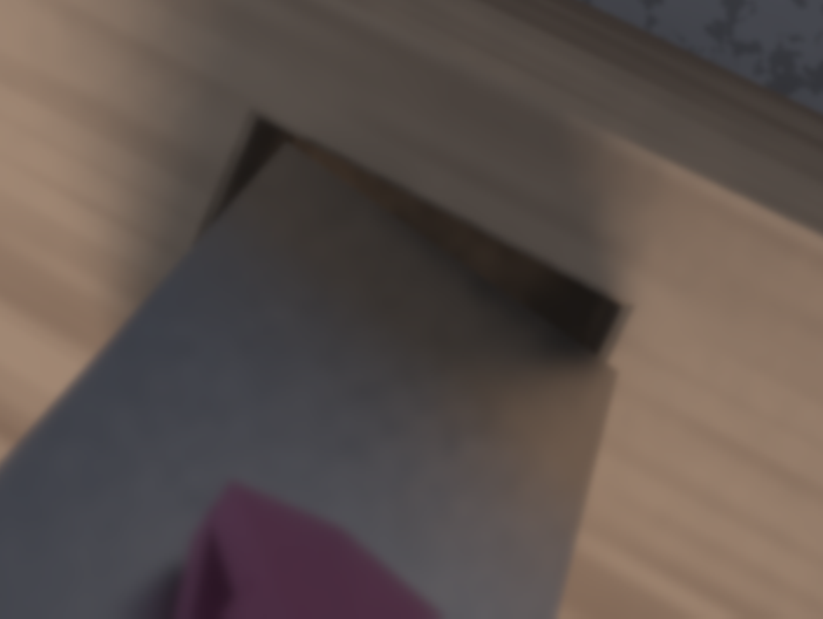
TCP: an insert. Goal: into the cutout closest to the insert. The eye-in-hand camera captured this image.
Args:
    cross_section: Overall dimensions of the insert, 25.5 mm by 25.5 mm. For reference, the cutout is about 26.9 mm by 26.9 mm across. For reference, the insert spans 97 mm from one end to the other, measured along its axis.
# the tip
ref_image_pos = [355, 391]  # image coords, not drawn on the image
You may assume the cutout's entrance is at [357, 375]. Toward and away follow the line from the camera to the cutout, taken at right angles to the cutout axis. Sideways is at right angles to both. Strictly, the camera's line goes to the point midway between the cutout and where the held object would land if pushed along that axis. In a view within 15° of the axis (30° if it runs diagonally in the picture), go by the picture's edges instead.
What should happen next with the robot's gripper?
Turn the insert 8° counterclockwise, as seen from its rear end. Then push it straight in.
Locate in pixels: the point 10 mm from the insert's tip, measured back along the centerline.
[320, 456]
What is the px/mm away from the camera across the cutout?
13.1
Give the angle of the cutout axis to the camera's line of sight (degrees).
27
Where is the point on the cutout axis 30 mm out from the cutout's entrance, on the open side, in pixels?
[235, 596]
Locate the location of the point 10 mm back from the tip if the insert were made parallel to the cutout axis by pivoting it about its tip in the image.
[320, 456]
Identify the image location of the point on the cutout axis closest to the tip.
[353, 382]
